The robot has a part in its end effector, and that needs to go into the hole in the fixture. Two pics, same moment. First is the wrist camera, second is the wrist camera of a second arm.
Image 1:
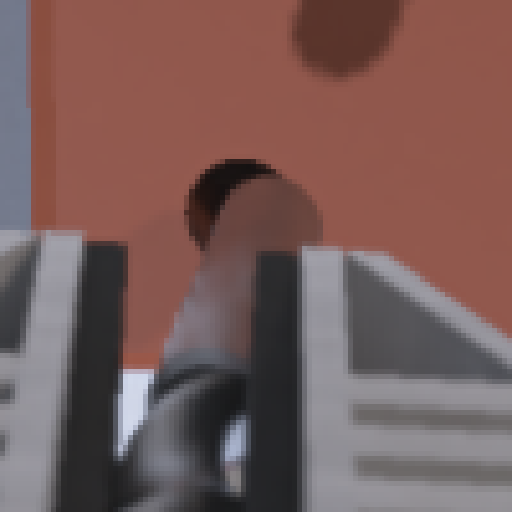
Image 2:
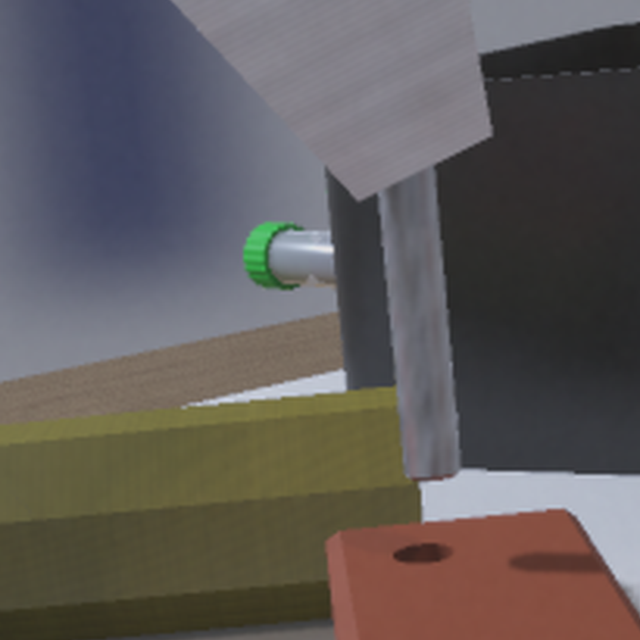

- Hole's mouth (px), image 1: [240, 212]
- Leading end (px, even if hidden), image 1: [271, 225]
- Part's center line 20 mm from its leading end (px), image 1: [228, 350]
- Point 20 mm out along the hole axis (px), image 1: [240, 329]
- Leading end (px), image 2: [433, 477]
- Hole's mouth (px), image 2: [423, 553]
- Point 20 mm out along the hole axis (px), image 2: [405, 340]
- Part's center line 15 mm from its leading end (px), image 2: [418, 311]
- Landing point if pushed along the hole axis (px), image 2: [440, 557]
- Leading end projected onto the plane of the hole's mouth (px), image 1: [270, 186]
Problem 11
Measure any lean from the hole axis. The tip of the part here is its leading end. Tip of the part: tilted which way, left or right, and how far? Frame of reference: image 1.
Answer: 6° to the right
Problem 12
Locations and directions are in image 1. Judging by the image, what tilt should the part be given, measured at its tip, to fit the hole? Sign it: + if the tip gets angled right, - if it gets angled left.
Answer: -6°
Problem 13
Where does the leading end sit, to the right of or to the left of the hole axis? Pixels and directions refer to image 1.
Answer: Right
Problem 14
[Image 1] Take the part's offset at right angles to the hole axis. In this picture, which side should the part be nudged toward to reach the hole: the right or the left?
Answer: It should be nudged toward the left.
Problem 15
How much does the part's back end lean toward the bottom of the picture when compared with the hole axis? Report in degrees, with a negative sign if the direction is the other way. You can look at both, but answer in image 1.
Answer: 0
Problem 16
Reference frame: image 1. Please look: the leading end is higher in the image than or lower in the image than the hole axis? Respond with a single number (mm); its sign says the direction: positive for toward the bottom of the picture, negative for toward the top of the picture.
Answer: -1.4
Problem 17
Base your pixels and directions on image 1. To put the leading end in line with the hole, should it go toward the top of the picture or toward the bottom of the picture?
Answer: Down
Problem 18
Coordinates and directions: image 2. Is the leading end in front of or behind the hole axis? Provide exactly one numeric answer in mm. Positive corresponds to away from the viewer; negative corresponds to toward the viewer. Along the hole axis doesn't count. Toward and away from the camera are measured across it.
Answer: -1.5
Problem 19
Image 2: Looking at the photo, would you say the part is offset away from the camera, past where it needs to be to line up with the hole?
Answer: No
